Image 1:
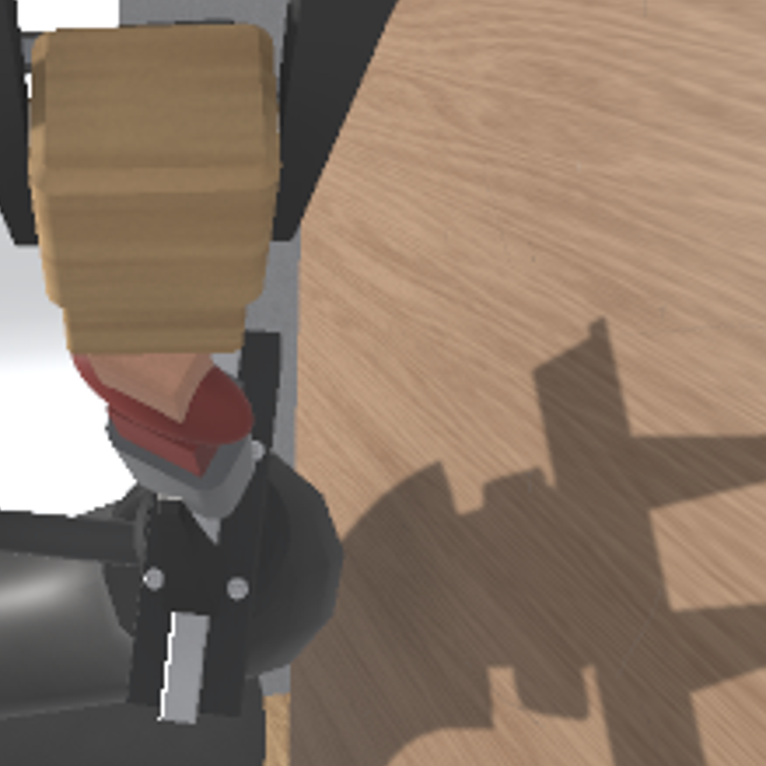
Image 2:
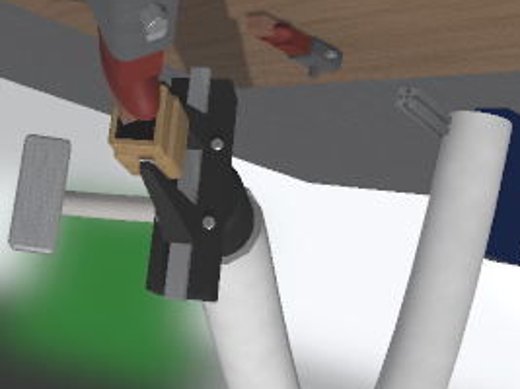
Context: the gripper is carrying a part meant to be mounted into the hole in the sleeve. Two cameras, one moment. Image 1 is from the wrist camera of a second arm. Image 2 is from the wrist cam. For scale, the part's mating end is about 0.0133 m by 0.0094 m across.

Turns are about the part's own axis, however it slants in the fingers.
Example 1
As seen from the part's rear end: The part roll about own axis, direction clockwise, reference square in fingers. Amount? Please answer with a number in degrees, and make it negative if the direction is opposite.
-21

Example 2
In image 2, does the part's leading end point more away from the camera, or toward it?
away
